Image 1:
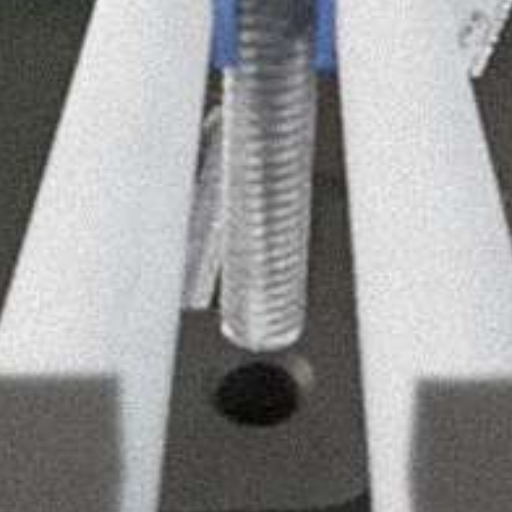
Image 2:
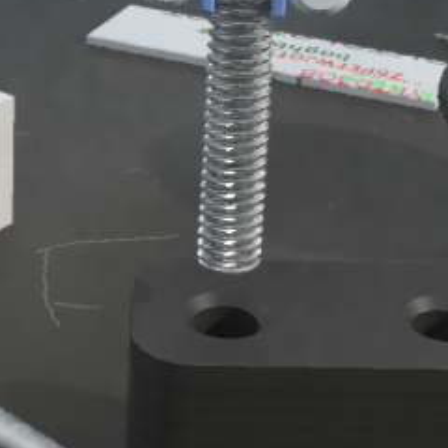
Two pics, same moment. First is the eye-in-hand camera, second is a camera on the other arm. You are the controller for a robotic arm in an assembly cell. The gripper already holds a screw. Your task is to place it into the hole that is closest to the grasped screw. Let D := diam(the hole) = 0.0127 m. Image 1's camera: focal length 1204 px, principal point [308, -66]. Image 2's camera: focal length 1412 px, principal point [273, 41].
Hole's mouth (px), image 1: [259, 383]
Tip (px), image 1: [262, 322]
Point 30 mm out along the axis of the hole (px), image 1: [261, 217]
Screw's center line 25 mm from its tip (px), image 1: [267, 182]
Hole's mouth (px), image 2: [226, 314]
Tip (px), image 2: [228, 261]
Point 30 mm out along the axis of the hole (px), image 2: [236, 170]
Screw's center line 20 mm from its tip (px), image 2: [234, 161]
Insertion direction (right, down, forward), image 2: [-0.08, 0.94, 0.34]
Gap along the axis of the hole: 11.5 mm
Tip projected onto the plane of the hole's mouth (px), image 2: [224, 315]
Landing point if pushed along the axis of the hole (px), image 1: [261, 382]

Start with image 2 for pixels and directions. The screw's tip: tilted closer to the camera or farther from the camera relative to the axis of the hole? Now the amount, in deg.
3° closer

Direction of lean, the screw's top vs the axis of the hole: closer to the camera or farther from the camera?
Farther

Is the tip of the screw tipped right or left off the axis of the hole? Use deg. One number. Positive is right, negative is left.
+1

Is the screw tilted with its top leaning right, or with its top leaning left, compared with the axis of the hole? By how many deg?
1° left

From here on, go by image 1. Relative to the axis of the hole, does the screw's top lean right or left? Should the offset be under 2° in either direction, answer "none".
none
